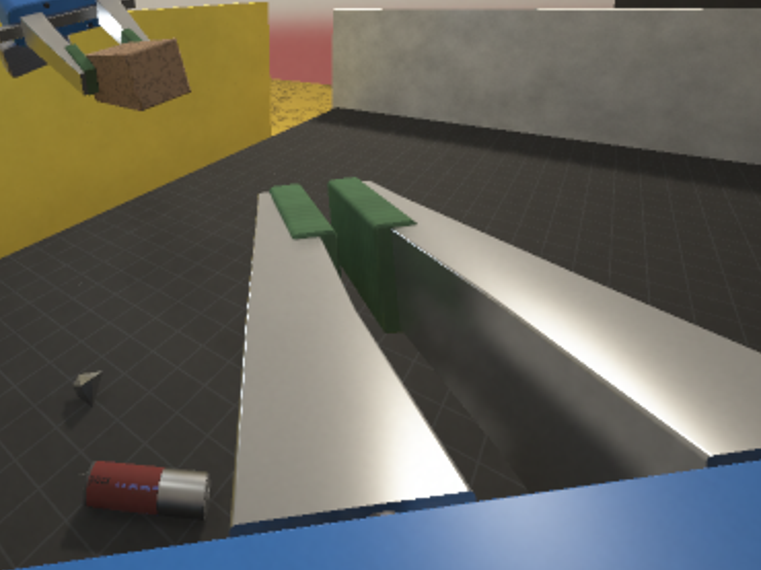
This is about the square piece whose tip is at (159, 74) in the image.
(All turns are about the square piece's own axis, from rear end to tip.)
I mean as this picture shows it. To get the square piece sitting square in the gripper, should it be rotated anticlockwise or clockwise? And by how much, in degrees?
0°
